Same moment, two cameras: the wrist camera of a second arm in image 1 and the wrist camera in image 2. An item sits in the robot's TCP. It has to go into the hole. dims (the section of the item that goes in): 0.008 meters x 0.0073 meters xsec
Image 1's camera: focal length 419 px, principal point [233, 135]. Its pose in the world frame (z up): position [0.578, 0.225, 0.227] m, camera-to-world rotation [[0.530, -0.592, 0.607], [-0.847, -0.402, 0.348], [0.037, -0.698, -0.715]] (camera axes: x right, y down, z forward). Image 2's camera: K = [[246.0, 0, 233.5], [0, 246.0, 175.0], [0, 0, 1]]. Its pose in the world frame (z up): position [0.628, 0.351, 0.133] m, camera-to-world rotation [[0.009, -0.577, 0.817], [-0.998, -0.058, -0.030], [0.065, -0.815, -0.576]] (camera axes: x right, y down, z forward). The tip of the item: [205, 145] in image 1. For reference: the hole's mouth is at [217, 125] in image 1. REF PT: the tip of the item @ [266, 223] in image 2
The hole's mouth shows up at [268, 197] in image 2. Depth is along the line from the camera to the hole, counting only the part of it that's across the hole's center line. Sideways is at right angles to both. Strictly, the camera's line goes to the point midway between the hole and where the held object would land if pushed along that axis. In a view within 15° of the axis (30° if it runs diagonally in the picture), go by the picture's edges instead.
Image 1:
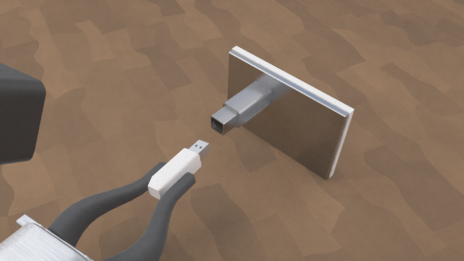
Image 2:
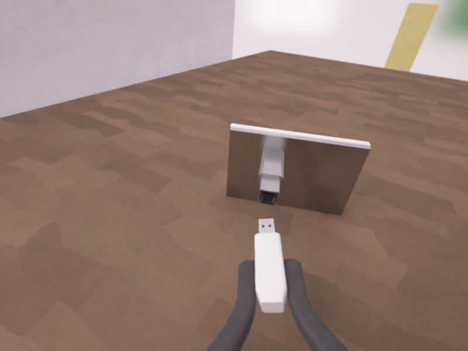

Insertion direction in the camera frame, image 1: [0.67, -0.51, 0.54]

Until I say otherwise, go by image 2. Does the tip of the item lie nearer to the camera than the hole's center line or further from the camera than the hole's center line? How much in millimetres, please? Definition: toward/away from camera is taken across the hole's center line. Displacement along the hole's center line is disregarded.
Further, 8.6 mm
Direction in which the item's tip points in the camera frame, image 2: [0.06, -0.55, 0.83]
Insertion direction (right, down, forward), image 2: [0.18, -0.56, 0.81]
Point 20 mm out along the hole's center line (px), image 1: [194, 142]
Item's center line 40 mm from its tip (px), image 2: [271, 292]
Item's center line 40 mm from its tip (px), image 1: [161, 185]
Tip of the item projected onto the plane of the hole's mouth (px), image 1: [218, 136]

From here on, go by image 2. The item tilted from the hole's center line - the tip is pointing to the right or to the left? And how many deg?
Left, 7 degrees

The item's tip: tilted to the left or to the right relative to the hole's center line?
Left
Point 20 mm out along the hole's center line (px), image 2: [265, 222]
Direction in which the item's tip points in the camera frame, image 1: [0.57, -0.55, 0.61]

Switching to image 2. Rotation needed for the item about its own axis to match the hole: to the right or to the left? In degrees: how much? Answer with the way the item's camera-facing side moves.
Right, 12 degrees
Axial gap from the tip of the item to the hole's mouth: 11.8 mm
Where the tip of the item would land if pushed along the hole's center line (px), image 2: [267, 209]

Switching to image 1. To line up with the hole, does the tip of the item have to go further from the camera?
No

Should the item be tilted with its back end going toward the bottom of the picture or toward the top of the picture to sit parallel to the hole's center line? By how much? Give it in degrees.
Up, 5 degrees

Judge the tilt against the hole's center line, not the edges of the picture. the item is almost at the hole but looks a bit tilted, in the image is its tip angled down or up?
its tip is angled up.
